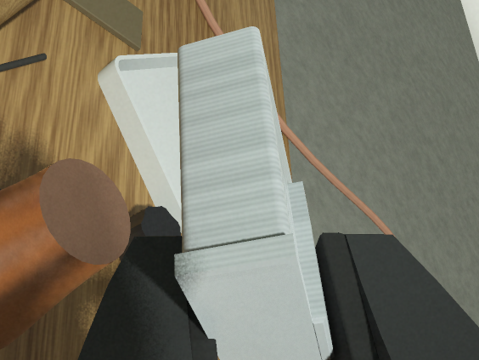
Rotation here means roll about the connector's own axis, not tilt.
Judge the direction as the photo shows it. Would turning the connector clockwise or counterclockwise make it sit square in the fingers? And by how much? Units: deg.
Clockwise, 19 deg
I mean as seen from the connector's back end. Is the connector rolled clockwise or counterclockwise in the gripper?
Counterclockwise
